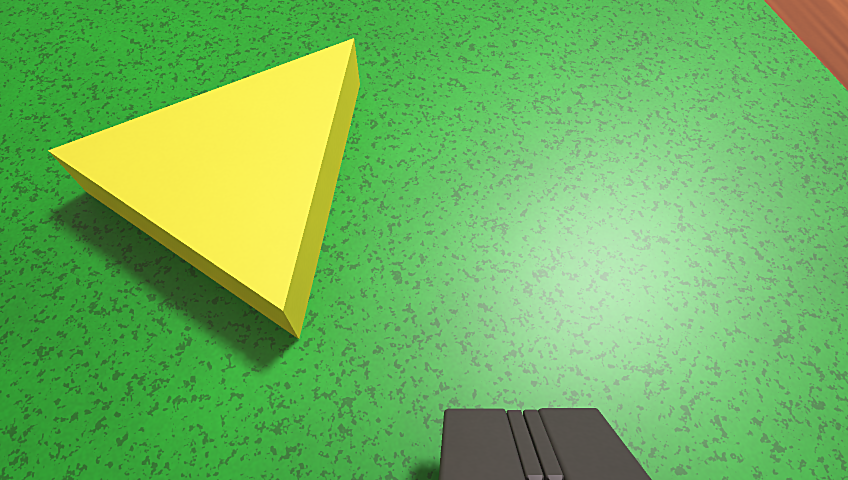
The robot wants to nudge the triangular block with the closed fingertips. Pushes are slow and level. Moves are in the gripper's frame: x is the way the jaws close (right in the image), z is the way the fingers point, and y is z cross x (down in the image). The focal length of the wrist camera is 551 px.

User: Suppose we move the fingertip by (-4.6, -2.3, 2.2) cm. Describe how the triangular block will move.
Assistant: It slides, and turns clockwise by about 30° (seen from above).
